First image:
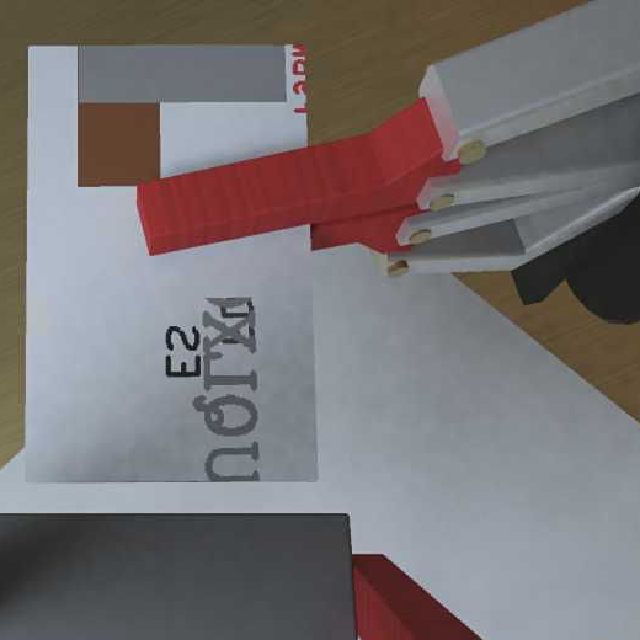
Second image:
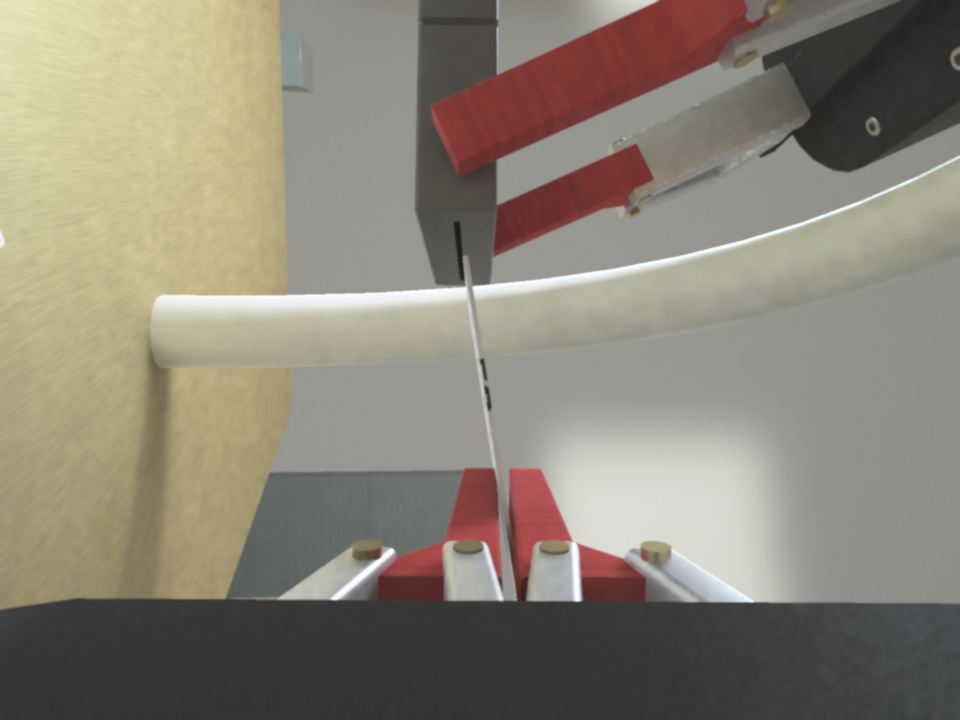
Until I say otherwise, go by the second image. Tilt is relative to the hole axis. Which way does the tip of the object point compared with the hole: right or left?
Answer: Left
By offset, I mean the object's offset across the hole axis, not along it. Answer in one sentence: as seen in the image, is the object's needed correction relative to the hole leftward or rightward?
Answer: Its needed correction is leftward.
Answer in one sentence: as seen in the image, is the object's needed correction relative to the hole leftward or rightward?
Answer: Its needed correction is leftward.
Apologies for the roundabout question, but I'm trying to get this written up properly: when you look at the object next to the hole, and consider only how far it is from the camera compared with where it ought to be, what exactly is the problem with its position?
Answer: It's too close to the camera
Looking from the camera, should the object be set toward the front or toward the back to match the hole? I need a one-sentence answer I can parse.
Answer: It should be set toward the back.
